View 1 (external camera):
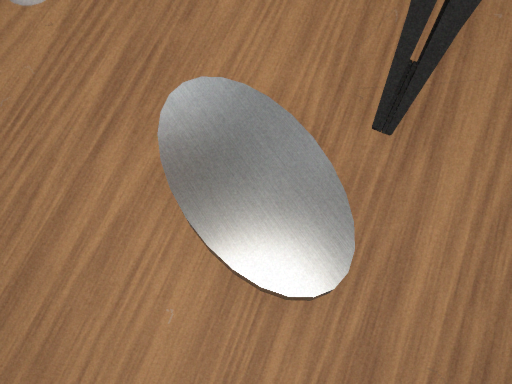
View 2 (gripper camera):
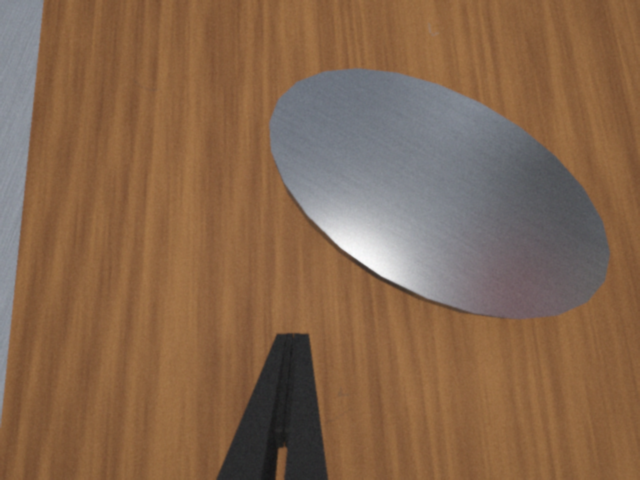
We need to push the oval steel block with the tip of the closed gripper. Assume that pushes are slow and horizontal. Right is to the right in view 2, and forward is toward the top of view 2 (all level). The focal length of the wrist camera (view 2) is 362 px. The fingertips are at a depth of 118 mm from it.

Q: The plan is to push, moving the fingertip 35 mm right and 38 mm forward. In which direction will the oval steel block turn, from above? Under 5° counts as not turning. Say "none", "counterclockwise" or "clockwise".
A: none
